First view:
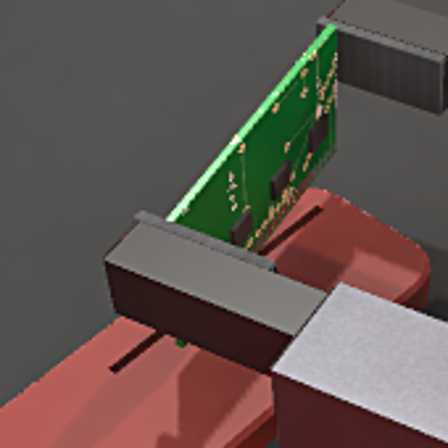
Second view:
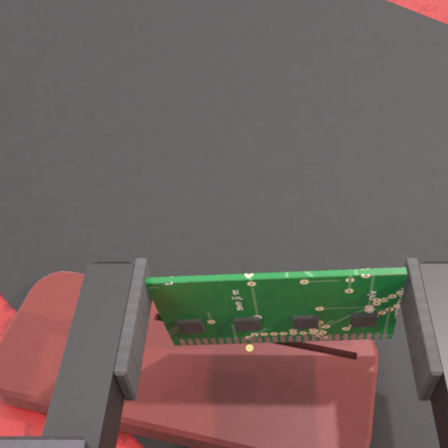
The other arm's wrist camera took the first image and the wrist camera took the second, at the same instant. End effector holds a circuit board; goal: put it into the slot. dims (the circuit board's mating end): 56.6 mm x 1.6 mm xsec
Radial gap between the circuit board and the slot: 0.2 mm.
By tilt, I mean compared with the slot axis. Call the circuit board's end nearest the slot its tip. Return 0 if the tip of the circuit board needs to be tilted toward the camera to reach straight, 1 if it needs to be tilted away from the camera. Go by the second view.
0
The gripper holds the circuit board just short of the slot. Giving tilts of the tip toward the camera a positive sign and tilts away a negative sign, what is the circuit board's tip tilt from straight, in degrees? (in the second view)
-4°
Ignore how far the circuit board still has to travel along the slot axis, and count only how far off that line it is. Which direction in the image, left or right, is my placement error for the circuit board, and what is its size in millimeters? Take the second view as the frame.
Right, 7.8 mm
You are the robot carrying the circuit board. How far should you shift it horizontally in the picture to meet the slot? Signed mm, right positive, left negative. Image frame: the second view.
-7.8 mm
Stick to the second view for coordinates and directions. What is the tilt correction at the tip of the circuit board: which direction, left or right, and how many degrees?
Left, 3°
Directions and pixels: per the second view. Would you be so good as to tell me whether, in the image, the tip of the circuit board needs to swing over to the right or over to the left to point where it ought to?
It needs to swing 3° over to the left.
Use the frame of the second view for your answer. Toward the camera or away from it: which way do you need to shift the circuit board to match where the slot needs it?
Away
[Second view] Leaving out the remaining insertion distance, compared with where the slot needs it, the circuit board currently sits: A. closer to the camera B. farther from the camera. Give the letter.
A
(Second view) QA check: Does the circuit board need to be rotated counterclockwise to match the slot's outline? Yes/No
No
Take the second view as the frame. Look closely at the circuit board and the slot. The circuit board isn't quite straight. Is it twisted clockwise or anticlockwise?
anticlockwise
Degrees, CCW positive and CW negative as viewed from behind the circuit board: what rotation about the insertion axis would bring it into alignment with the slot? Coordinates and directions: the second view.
-12°
